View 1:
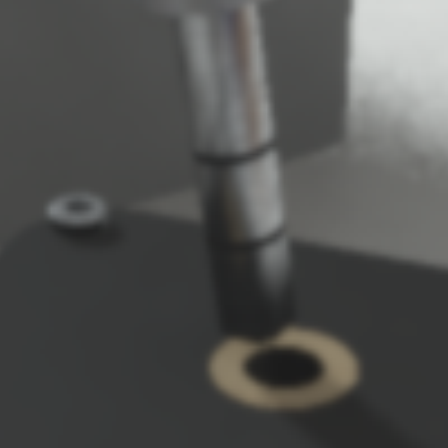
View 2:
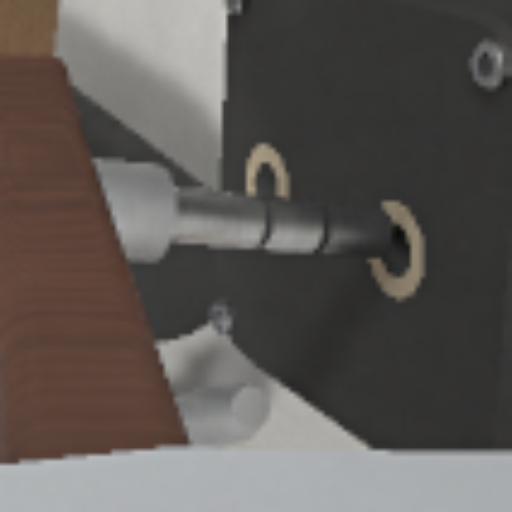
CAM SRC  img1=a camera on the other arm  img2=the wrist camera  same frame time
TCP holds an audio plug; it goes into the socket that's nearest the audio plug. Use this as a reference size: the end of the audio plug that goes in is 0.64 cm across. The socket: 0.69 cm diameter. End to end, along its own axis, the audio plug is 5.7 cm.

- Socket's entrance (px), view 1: (284, 367)
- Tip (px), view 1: (259, 331)
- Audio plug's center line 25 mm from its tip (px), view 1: (218, 49)
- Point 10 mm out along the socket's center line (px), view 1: (287, 260)
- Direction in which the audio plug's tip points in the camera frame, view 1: [0.08, 0.91, 0.41]
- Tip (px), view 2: (383, 232)
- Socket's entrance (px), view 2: (395, 249)
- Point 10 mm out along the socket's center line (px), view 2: (321, 255)
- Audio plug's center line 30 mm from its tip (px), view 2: (153, 213)
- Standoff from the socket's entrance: 2 mm
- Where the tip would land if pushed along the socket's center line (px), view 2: (401, 231)
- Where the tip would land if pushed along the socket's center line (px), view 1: (258, 355)

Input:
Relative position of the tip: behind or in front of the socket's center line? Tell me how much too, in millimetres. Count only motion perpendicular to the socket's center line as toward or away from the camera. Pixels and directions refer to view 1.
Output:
Behind, 2 mm

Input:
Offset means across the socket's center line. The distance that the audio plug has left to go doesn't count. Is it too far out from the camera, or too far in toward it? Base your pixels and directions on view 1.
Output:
Too far out from the camera, 2 mm.

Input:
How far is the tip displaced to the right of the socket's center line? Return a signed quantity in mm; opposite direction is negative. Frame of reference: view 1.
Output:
-2

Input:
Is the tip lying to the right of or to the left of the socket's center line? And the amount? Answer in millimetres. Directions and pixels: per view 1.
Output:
Left, 2 mm

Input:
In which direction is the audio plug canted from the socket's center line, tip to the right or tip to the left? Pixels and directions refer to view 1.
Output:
Right
